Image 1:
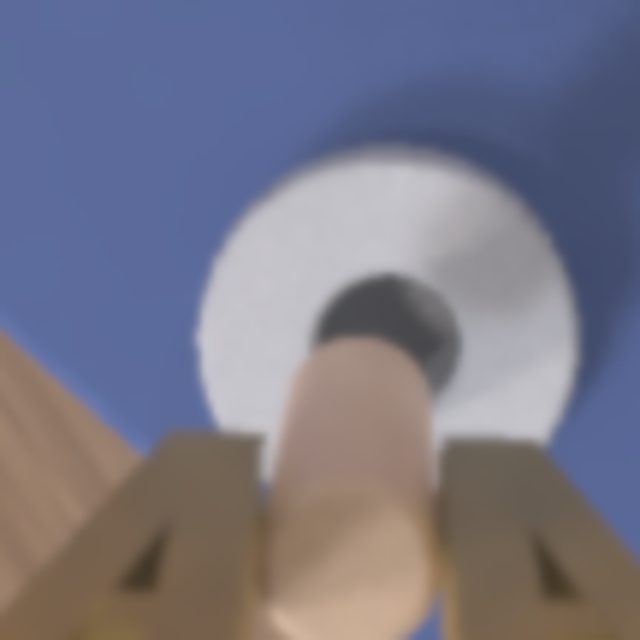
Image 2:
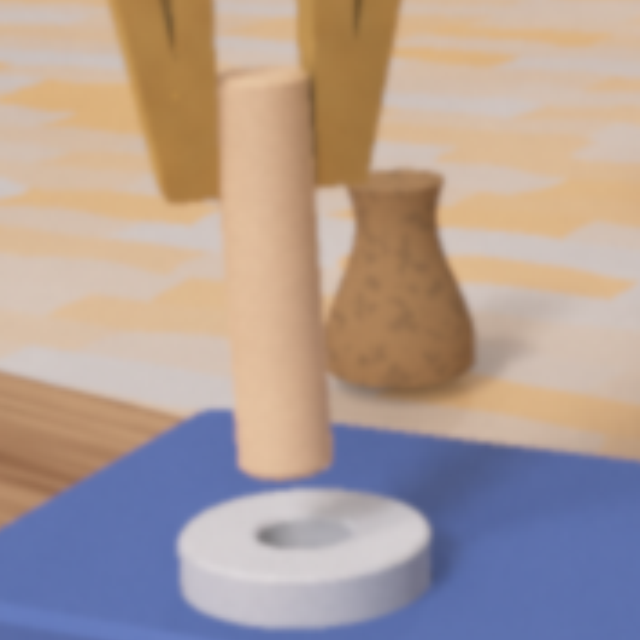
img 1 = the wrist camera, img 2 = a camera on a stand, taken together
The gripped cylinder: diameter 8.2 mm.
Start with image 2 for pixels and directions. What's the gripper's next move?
Tilt the gripped cylinder's rear end 3° closer to the camera, pivoting on its tip. Shift the gripped cylinder 0.001 m right and 0.002 m farther from the camera. Then guide it straight in.

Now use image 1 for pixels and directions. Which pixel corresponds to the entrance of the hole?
[388, 346]

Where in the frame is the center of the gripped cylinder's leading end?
[358, 406]

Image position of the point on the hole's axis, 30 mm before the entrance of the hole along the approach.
[395, 495]

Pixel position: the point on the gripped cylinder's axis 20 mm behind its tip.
[353, 491]

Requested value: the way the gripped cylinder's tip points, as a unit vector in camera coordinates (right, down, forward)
[0.02, -0.23, 0.97]

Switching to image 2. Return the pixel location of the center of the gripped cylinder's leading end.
[286, 468]

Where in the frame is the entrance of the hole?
[304, 531]

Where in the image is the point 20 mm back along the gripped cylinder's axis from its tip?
[270, 241]

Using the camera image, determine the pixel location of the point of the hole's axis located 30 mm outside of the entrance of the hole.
[289, 199]

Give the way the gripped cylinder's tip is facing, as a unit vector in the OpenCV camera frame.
[0.08, 0.94, 0.33]

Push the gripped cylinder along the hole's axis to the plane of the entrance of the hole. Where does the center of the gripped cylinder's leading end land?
[290, 540]

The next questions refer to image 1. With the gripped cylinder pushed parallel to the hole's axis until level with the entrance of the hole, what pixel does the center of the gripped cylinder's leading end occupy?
[358, 376]

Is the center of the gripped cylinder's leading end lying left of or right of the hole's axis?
Left

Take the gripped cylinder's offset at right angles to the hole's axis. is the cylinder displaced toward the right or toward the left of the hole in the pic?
toward the left
